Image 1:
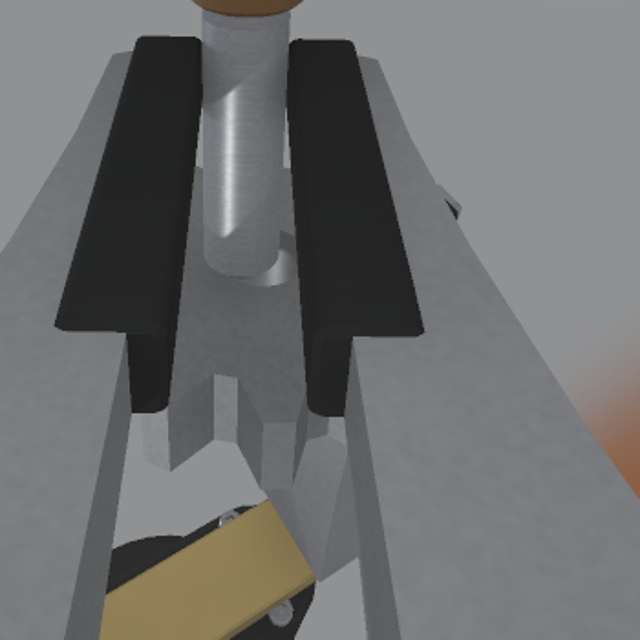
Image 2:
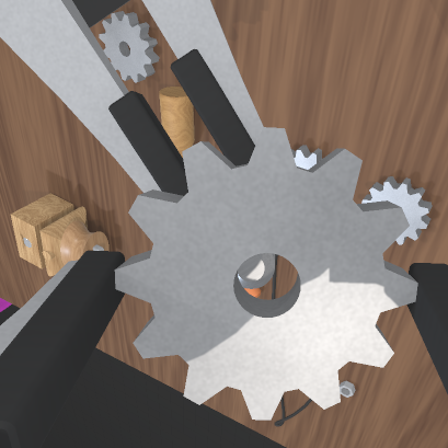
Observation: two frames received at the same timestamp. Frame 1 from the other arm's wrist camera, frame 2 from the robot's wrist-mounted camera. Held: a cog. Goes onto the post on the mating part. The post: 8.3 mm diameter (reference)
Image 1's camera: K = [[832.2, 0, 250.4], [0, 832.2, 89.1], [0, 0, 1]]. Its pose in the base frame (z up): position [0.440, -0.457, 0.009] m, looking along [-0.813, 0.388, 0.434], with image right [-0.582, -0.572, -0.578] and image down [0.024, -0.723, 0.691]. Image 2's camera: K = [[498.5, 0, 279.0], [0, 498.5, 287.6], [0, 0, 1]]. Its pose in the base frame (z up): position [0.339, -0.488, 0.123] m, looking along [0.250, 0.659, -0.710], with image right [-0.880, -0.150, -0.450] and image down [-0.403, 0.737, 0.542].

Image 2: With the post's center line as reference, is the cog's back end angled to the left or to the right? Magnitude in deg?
0°
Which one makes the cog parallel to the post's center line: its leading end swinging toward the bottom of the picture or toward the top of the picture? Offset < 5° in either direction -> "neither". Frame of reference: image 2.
neither
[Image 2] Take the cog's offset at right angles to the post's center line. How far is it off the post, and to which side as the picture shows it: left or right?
3 mm to the right
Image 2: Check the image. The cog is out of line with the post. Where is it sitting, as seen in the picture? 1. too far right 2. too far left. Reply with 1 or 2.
1
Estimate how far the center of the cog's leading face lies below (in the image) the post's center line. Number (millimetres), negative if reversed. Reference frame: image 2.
0
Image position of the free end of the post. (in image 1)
[241, 264]
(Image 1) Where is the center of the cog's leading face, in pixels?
[261, 255]
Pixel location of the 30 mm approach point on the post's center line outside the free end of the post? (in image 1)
[237, 444]
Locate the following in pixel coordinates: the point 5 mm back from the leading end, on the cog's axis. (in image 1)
[260, 288]
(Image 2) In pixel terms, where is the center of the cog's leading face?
[267, 271]
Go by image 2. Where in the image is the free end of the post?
[250, 268]
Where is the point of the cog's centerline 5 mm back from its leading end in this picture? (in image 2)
[267, 278]
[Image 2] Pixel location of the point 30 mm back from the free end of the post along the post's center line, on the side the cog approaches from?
[238, 332]
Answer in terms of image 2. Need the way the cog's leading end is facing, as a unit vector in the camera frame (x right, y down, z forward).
[-0.01, -0.28, 0.96]
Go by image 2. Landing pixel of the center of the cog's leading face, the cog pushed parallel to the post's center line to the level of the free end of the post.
[267, 270]
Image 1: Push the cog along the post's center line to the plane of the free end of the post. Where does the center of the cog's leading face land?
[261, 253]
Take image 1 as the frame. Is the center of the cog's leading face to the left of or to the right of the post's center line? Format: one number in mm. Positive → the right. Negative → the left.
2
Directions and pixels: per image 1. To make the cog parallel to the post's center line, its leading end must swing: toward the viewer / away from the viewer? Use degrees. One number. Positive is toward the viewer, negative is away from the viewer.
0
